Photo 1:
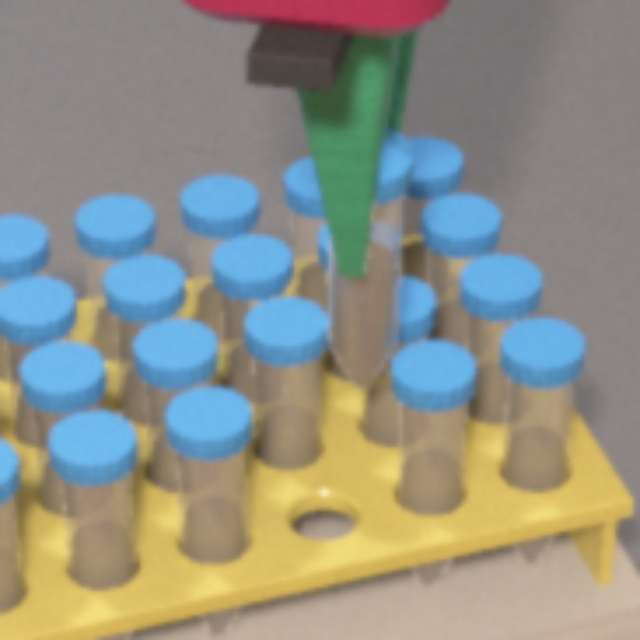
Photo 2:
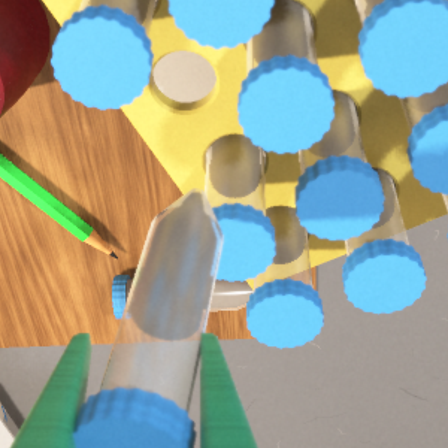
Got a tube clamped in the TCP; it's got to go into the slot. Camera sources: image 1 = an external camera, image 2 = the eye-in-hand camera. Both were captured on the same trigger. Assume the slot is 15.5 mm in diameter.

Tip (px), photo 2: (197, 195)
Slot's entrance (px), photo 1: (323, 515)
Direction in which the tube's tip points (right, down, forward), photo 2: [0.15, -0.68, 0.71]

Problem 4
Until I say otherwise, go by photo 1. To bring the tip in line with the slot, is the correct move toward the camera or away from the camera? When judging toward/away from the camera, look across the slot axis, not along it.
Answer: Toward

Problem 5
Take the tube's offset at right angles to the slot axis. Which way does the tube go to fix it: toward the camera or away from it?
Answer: Toward the camera, 3 mm.
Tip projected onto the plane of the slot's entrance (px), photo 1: (360, 506)

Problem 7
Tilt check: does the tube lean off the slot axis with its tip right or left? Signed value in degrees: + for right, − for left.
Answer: -1
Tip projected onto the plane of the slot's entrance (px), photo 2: (203, 111)
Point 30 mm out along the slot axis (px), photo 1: (322, 409)

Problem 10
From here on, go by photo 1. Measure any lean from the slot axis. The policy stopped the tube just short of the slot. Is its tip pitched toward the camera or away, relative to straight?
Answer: Its tip is pitched away from the camera.
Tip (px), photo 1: (361, 383)
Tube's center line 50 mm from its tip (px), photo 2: (148, 384)
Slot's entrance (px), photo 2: (183, 83)

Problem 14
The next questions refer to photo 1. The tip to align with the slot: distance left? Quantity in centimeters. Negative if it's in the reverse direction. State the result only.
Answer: 0.8

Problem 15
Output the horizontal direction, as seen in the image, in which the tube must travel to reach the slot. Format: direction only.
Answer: left
